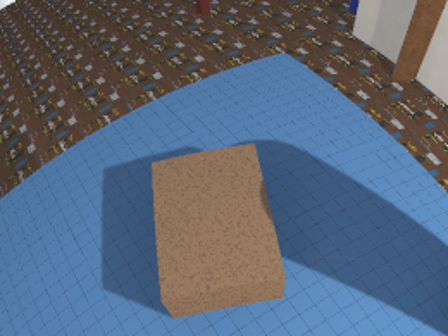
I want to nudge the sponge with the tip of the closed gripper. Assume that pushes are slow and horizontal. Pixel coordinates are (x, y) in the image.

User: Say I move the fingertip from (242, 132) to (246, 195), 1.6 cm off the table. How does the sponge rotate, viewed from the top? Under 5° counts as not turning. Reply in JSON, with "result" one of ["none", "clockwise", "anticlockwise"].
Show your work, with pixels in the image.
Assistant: In the image, it goes mostly down.
The center of mass is at (214, 224).
The push's line passes right of the center of mass.
Pushing down, right of the center of mass, turns it clockwise.
Answer: {"result": "clockwise"}
